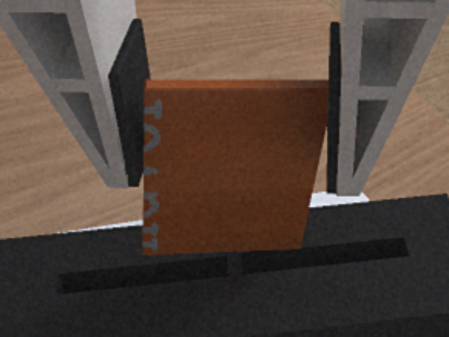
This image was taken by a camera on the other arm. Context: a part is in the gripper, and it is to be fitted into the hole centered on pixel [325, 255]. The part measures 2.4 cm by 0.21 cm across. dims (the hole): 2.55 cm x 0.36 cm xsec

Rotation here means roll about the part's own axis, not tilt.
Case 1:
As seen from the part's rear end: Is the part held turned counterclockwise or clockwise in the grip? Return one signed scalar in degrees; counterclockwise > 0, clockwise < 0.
12
